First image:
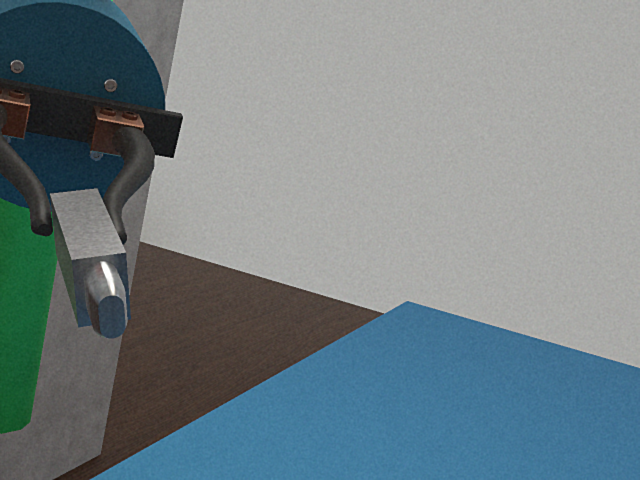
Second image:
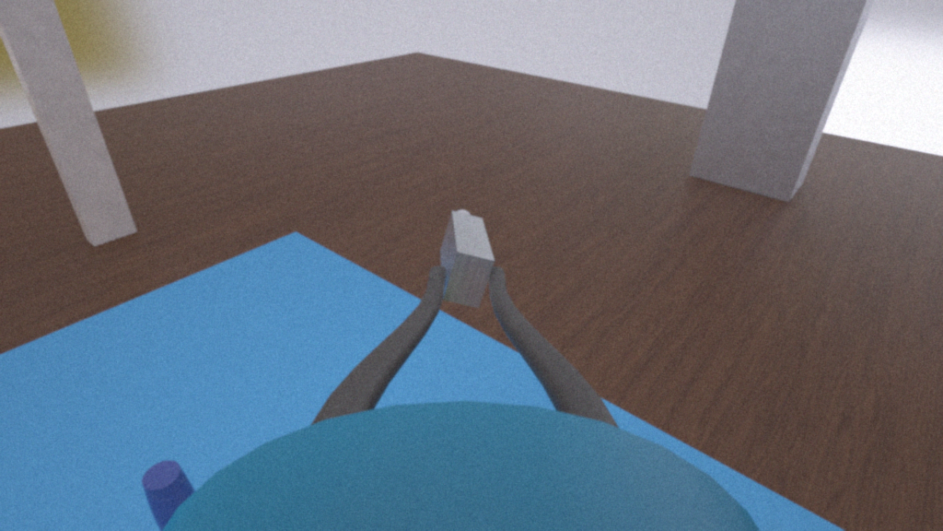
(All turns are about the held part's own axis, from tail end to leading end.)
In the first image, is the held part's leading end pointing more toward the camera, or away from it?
Toward
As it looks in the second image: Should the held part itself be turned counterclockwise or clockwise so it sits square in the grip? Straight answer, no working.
Counterclockwise
